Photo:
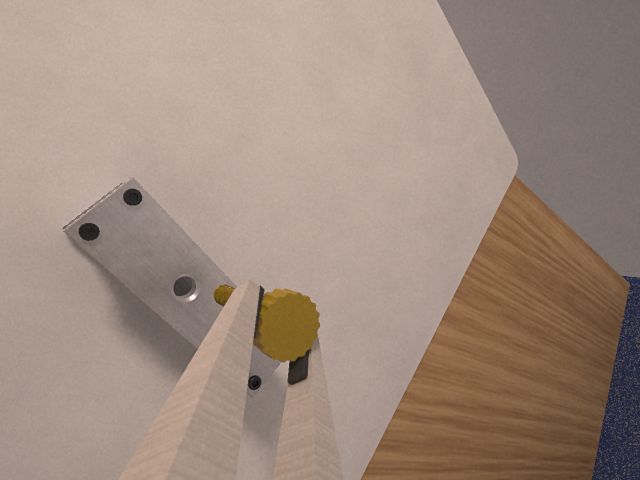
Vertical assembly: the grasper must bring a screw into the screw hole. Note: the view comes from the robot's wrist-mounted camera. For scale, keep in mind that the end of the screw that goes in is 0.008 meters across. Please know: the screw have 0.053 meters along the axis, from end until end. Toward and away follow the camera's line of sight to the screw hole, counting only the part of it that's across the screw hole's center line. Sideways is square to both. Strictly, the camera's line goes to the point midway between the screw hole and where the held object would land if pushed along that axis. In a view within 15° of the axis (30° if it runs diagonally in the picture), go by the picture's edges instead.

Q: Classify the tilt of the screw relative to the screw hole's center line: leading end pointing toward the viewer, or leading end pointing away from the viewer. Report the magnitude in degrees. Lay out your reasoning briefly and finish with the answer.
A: If it were straight, the screw would be seen about 23° from end-on
It's seen about 23° from end-on
Its tail end leans 23 - 23 = 0°
Answer: 0°

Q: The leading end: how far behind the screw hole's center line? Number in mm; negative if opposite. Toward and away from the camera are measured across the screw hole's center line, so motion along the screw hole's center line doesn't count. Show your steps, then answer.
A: Leading end at (222, 294), screw hole at (185, 287)
Gap along the axis ≈ 17.2 mm
Pushed straight in, it lands at (208, 287)
Its miss has a component of 19.1 px away from the viewer
Scale that way ≈ 2.31 px/mm
Offset = 19.1 / 2.31 = 8.3 mm
Answer: 8.3
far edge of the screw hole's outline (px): (195, 292)
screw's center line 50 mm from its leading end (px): (286, 325)
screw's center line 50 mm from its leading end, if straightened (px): (286, 325)
